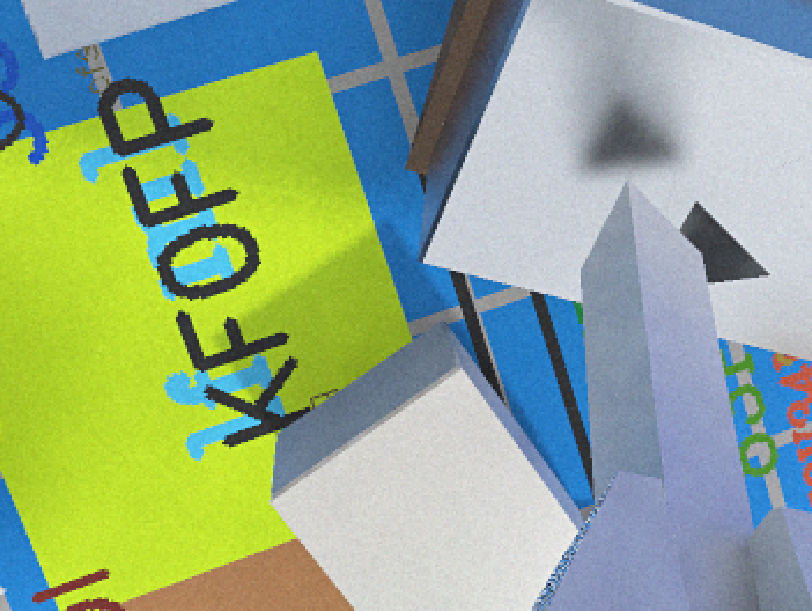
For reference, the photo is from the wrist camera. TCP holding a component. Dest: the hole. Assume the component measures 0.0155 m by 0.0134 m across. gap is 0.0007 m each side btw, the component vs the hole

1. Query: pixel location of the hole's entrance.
(703, 257)
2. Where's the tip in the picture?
(636, 235)
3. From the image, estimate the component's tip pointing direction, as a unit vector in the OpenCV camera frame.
[-0.05, -0.59, 0.81]
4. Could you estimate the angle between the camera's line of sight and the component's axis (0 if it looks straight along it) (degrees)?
40 degrees
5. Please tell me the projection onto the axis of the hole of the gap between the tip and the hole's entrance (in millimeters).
9.1 mm
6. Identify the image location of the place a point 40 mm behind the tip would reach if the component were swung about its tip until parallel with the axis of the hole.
(662, 512)
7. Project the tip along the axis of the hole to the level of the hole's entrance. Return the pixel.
(632, 187)
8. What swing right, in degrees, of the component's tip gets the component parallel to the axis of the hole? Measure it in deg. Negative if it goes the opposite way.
1
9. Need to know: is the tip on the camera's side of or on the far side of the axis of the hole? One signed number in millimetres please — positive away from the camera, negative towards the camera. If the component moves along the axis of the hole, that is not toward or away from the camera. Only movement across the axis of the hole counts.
-13.9
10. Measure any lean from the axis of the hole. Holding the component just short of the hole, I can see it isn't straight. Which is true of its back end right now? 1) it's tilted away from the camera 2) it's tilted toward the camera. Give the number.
2
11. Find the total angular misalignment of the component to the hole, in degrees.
2 degrees
